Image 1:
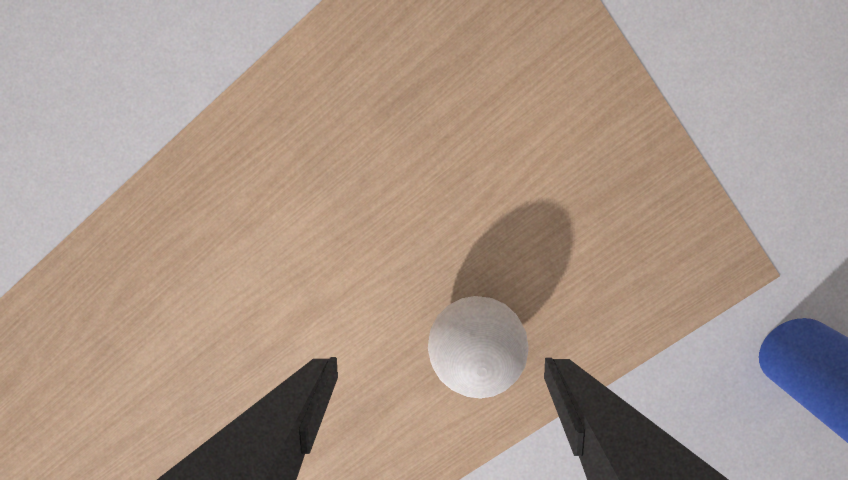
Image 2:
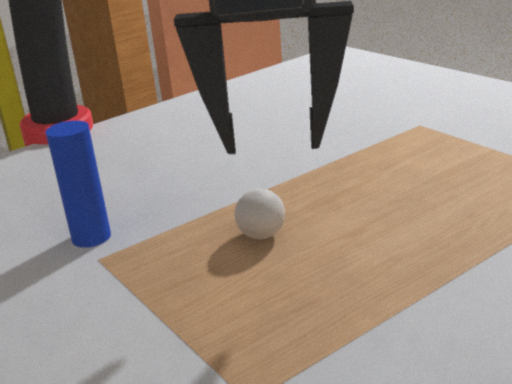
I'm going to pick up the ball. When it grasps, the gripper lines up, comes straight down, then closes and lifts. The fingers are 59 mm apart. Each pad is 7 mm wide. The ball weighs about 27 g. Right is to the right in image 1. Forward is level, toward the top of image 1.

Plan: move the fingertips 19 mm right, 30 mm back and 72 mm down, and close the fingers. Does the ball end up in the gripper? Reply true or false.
true

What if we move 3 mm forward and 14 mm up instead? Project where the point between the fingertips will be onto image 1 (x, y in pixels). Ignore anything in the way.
(440, 384)

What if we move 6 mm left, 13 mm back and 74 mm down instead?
(424, 307)

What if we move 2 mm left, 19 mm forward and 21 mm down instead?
(434, 278)
